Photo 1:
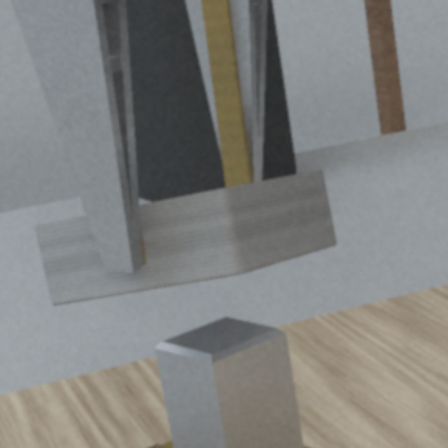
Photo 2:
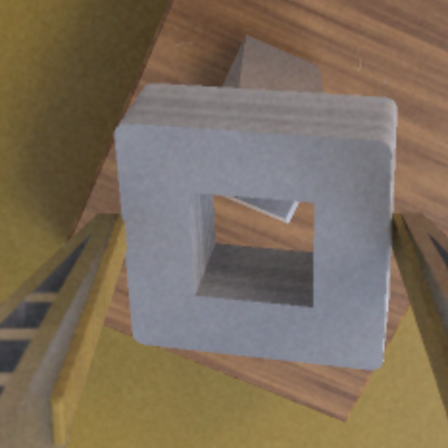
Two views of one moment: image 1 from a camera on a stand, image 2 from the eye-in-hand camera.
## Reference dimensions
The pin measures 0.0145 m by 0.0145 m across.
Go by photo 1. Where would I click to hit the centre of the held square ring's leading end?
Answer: [199, 274]
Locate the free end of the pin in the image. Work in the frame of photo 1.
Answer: [219, 334]
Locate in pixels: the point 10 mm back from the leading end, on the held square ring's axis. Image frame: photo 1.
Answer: [185, 208]
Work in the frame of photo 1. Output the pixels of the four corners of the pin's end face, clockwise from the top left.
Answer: [161, 341], [226, 316], [277, 328], [211, 354]
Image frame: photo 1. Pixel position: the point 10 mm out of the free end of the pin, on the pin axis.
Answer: [208, 272]
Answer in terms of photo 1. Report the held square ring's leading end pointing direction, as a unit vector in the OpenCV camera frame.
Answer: [0.19, 0.97, 0.13]
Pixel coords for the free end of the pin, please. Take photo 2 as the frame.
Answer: [263, 164]
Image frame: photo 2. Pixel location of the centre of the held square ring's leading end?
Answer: [268, 200]
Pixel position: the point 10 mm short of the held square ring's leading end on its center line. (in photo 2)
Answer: [254, 242]
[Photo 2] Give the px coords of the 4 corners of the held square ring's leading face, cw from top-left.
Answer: [142, 81], [397, 96], [388, 312], [157, 289]
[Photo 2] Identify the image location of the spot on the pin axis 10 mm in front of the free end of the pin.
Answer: [262, 192]
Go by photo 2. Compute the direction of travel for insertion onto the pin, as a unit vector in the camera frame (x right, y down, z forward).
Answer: [0.03, -0.28, 0.96]
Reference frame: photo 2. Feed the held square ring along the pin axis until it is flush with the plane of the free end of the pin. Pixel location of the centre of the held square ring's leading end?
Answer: [269, 172]
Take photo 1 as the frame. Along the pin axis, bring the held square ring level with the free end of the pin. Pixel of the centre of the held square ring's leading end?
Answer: [210, 336]
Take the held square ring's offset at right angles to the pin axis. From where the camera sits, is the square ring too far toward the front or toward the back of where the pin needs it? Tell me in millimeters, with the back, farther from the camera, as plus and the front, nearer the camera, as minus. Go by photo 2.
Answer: +1.1 mm
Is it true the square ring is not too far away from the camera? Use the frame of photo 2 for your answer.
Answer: No
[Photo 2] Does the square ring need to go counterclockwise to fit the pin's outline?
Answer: No
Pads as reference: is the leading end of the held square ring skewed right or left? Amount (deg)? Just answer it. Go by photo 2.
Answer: Right, 11°
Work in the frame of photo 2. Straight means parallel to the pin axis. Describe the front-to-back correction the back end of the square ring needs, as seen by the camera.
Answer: Leaning toward the camera
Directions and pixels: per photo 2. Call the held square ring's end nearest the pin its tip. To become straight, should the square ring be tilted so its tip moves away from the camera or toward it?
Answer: It should be tilted so its tip moves away from the camera.
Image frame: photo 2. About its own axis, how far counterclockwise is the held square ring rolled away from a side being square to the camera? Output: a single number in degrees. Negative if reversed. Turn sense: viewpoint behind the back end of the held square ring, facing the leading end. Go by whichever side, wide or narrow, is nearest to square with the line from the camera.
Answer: +16
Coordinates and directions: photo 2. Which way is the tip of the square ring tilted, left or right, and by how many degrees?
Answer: Right, 9 degrees
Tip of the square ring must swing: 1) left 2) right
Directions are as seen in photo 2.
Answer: 1
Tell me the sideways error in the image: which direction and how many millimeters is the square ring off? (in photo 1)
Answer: Left, 1.4 mm
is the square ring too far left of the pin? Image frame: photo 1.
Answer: yes
